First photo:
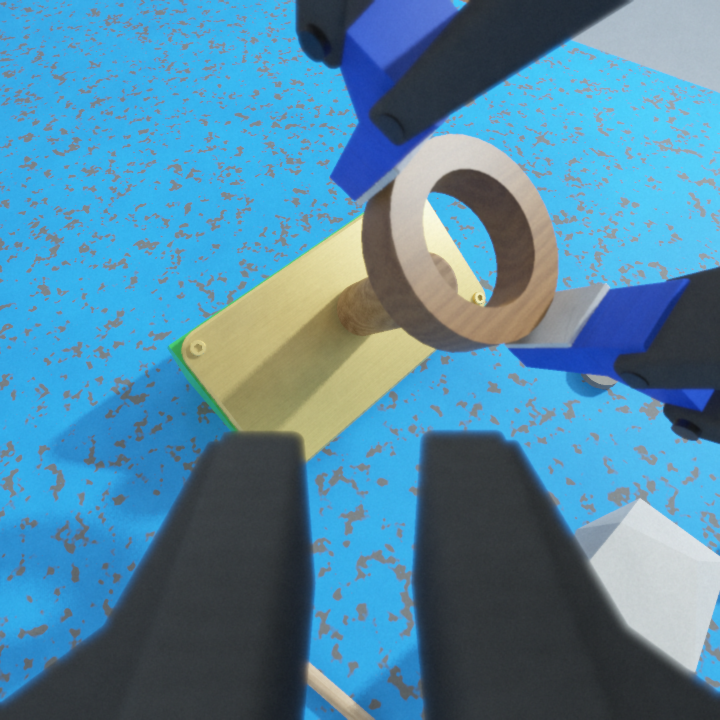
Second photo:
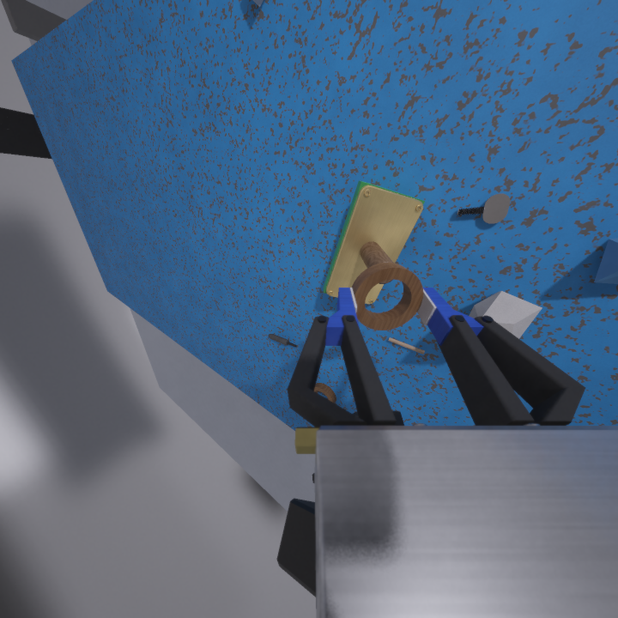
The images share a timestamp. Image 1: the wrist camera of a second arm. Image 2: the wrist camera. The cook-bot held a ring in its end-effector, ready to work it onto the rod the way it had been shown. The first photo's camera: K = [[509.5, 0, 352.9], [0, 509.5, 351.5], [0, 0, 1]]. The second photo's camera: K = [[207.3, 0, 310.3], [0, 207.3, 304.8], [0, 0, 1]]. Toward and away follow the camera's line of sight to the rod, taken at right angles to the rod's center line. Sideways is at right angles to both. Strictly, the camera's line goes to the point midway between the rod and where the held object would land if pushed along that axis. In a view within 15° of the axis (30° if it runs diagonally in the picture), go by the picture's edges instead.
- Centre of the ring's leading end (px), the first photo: [446, 255]
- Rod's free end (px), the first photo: [432, 284]
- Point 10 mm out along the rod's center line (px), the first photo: [452, 277]
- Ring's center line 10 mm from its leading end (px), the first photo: [476, 240]
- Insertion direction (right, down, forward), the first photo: [-0.38, 0.06, 0.92]
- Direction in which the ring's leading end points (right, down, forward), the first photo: [-0.47, 0.16, 0.87]
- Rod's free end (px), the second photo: [385, 274]
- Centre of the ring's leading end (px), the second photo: [381, 294]
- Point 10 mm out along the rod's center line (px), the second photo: [389, 280]
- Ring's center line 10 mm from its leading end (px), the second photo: [387, 300]
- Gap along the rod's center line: 22 mm
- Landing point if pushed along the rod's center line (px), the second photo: [373, 279]
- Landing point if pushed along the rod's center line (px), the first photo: [402, 274]
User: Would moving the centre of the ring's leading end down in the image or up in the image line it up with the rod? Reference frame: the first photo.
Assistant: Down
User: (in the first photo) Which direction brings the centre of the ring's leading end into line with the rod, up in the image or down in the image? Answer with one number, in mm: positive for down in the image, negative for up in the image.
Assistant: 5
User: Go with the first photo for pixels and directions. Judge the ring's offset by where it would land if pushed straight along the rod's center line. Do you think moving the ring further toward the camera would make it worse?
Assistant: Yes
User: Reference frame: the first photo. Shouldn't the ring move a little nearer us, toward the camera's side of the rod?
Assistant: No
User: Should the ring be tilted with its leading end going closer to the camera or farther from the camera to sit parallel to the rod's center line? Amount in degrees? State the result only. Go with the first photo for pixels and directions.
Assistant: 8 degrees farther
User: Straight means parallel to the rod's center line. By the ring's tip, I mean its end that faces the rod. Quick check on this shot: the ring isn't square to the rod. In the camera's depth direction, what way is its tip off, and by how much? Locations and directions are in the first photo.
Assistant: Toward the camera, 8°
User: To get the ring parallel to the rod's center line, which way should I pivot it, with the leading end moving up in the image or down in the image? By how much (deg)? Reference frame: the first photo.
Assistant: 3 degrees up
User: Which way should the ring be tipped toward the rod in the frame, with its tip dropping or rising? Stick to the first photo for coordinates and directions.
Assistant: rising
